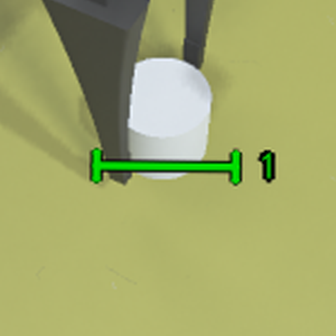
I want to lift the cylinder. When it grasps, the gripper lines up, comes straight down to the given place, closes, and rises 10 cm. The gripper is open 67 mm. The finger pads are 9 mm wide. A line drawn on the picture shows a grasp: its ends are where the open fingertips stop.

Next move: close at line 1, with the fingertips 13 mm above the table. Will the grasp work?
No
